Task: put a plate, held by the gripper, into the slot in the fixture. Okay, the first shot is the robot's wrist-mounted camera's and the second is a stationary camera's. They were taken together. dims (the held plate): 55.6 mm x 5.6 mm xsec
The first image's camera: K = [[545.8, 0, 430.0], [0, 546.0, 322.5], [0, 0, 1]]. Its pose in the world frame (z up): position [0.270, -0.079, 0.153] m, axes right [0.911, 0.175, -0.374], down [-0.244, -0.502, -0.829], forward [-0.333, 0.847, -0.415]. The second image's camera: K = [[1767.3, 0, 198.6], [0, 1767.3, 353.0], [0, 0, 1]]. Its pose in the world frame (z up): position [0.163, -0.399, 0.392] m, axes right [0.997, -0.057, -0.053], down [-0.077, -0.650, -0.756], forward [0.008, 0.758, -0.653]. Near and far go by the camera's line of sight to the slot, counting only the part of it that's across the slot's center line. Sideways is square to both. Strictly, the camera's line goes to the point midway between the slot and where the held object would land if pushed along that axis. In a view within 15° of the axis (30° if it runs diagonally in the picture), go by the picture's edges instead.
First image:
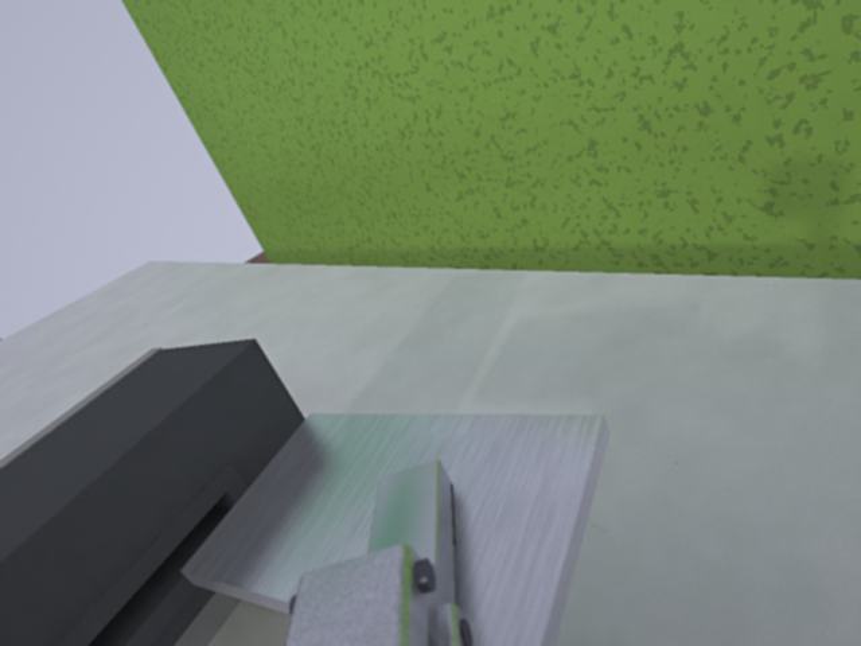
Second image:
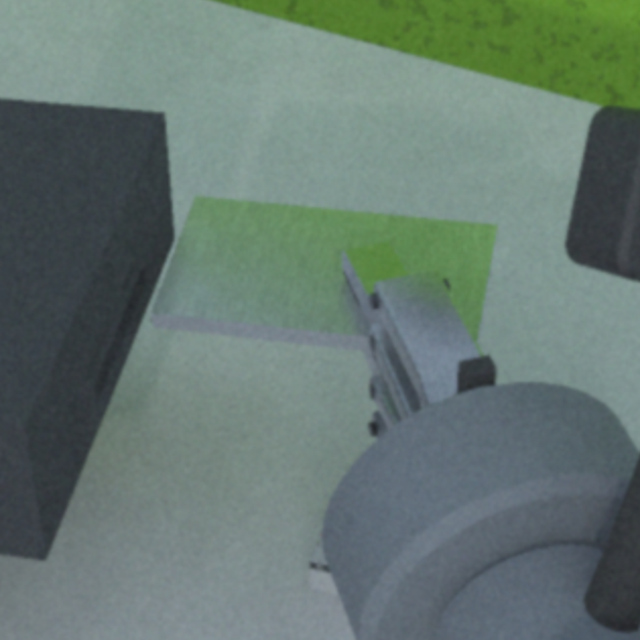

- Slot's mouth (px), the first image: (154, 591)
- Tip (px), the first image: (258, 488)
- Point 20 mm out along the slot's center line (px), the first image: (201, 608)
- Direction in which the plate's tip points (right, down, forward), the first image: [-0.82, 0.09, 0.56]
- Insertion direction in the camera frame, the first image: [-0.82, 0.09, 0.56]
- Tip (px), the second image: (174, 259)
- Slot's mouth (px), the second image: (122, 329)
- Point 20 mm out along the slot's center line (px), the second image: (190, 336)
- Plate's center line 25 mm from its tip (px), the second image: (256, 267)
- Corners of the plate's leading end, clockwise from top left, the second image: (195, 195), (196, 209), (152, 327), (150, 312)
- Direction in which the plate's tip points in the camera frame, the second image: [-0.97, -0.11, 0.21]
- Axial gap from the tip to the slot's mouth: 7 mm
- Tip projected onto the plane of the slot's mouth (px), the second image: (151, 256)
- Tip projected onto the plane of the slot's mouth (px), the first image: (242, 486)

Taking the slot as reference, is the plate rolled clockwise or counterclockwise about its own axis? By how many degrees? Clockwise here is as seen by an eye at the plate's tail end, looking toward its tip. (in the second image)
1.8° counterclockwise

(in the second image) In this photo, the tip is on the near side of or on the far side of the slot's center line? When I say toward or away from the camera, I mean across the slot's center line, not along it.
Far side
